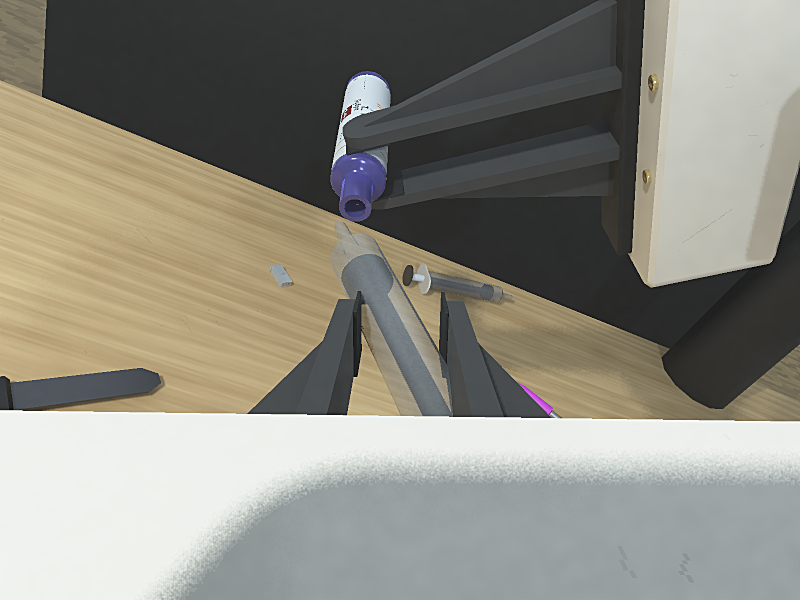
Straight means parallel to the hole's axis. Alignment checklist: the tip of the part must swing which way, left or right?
right
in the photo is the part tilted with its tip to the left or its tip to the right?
left
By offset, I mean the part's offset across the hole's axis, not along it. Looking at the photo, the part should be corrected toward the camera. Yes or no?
No
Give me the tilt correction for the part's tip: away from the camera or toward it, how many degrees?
Toward the camera, 4°
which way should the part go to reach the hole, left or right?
right
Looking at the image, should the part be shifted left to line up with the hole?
No
